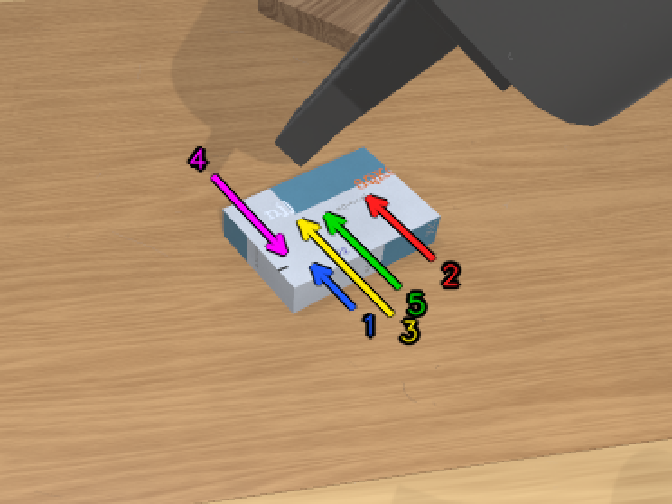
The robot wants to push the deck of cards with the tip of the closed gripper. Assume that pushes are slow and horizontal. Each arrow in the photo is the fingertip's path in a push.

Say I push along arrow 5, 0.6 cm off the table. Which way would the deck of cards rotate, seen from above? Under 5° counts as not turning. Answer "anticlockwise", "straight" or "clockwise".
anticlockwise
